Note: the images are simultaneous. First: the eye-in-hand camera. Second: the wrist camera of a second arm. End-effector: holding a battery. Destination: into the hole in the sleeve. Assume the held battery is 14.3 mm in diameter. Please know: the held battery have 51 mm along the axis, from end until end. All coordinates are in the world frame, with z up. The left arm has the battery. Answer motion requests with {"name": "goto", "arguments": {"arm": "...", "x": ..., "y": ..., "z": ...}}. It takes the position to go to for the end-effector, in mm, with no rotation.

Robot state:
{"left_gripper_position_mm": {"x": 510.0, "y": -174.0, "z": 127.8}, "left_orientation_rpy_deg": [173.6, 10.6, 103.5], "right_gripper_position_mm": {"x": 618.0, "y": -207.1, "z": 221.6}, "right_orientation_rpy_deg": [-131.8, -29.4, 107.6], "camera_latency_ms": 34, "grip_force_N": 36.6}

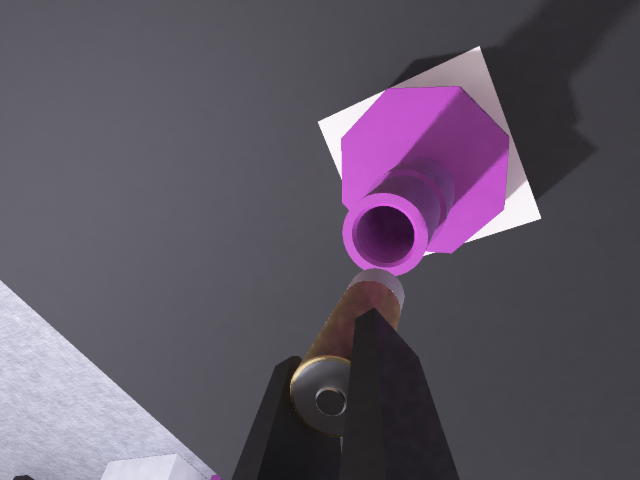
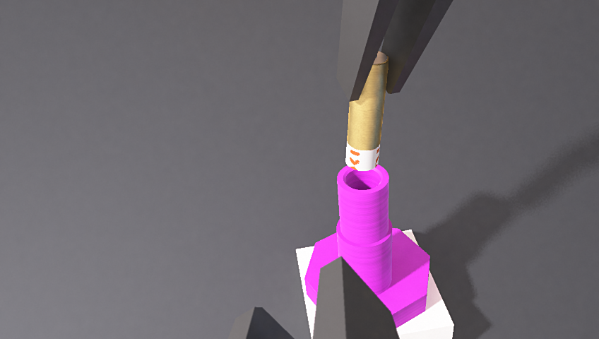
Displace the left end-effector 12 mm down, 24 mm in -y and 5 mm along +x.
{"name": "goto", "arguments": {"arm": "left", "x": 515.0, "y": -198.0, "z": 115.8}}
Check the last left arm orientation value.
[173.6, 10.6, 103.5]
